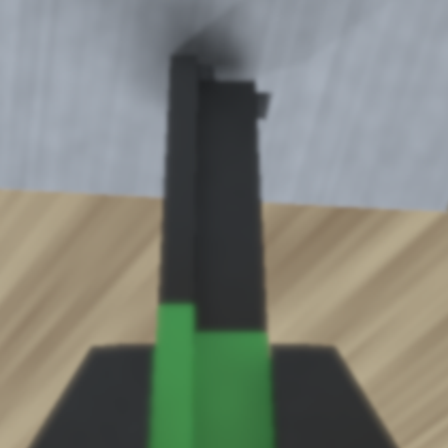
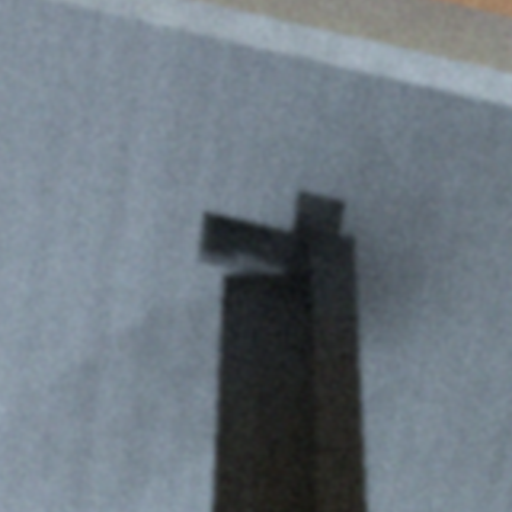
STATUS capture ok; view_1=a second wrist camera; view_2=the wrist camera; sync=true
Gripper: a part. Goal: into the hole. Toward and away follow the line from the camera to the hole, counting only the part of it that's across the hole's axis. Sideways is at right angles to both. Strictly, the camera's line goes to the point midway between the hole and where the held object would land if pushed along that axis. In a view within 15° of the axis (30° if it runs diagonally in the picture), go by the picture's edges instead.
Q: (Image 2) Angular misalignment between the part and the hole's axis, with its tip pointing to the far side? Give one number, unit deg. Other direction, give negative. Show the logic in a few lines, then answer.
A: Tip at (287, 295)
20 mm back along its center line: (287, 486)
If it were straight, that would be at (235, 434)
The difference has a component of 31.0 px to the far side
At about 17.42 px/mm, that's 31.0 / 17.42 = 1.8 mm
Its back end leans asin(1.8 / 20) = 5° that way, so its tip points to the near side
Answer: -5
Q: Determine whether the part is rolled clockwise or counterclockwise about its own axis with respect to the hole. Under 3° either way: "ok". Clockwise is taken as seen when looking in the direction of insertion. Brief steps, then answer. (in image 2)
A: Across its tip, its midline runs from (223, 295) to (352, 295)
Matched to the hole, that would run from (223, 285) to (351, 305)
So it's rolled about 10° counterclockwise
Answer: counterclockwise
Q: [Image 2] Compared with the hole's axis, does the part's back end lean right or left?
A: right
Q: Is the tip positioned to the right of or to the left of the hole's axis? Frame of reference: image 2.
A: right
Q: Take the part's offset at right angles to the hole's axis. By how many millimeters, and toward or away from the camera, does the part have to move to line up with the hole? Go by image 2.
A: 1.5 mm toward the camera.
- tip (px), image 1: (213, 94)
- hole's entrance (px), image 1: (227, 103)
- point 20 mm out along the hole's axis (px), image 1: (261, 253)
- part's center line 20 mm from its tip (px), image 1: (213, 219)
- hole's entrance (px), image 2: (266, 251)
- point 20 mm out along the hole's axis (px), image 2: (210, 384)
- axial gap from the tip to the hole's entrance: 1.2 mm
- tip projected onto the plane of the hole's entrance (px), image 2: (290, 287)
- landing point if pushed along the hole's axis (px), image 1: (211, 85)
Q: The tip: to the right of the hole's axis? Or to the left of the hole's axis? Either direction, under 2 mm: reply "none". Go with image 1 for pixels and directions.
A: none
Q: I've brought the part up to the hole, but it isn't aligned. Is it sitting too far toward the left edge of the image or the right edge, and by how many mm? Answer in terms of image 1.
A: The left edge, 1.1 mm
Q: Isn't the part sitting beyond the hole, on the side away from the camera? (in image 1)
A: No
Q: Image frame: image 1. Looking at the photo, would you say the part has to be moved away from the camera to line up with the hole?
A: Yes
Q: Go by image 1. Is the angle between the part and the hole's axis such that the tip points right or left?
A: right
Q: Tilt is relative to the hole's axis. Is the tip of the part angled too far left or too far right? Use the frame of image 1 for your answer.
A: Too far right
